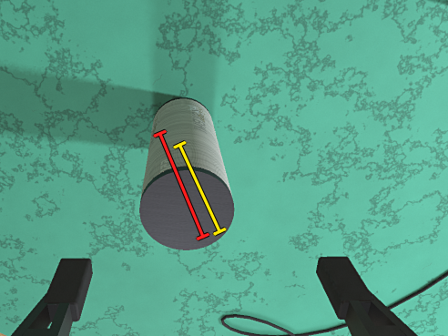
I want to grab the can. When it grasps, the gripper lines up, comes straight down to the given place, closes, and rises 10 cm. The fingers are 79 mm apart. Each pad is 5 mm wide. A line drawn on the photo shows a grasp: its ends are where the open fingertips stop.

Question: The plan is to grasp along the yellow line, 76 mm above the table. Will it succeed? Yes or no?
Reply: No
